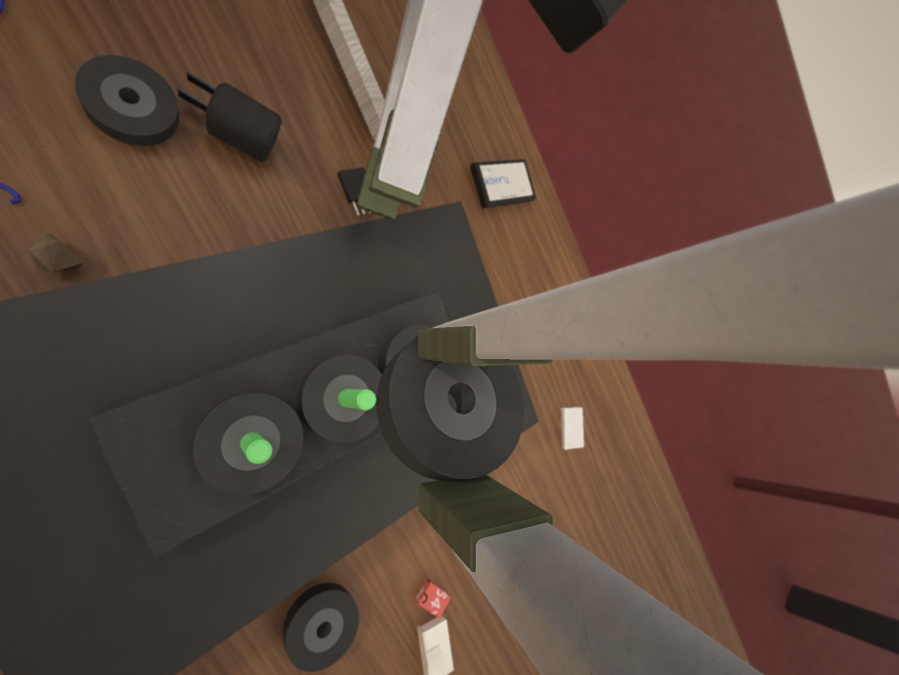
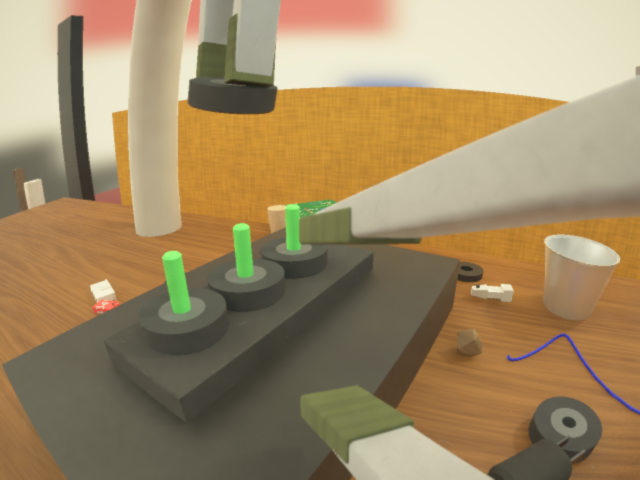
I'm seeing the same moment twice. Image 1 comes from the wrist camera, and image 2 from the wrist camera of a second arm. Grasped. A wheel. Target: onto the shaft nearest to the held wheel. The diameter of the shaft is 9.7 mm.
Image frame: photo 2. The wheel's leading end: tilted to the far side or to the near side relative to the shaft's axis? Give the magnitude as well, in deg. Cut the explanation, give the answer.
Far side, 11.4°

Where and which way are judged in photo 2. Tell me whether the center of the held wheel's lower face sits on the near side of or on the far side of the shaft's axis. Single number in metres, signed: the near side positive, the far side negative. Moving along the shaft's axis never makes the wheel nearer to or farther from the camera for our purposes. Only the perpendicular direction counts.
0.0006
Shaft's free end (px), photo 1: (367, 399)
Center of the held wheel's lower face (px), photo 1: (443, 406)
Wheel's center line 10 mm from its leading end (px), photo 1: (457, 400)
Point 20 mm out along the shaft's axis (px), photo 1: (383, 401)
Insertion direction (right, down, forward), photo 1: [-0.53, 0.10, 0.84]
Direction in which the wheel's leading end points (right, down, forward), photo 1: [-0.45, 0.33, 0.83]
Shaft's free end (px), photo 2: (240, 225)
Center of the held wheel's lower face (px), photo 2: (230, 105)
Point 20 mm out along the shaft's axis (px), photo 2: (238, 191)
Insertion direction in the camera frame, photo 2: [0.01, 0.93, 0.36]
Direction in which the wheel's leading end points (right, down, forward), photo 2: [-0.18, 0.85, 0.49]
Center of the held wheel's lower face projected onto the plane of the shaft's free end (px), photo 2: (238, 225)
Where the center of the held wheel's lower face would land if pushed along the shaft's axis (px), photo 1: (370, 399)

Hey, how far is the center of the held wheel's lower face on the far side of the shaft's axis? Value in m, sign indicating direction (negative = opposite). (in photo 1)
0.0017

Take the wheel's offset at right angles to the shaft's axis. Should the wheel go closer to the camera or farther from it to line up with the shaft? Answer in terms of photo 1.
Closer
